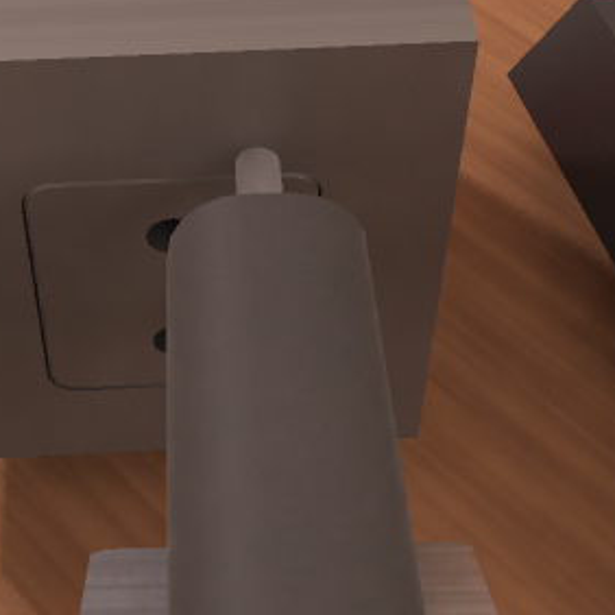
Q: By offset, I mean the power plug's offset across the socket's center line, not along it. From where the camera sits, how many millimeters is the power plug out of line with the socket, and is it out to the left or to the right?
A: 8.6 mm, to the right

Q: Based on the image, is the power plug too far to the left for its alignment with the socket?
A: No

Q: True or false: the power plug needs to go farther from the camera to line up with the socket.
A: True

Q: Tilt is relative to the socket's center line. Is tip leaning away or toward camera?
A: away

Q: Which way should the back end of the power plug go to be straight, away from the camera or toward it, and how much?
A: Away from the camera, 9.8 degrees.

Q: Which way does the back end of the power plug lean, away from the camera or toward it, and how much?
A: Toward the camera, 9.8 degrees.
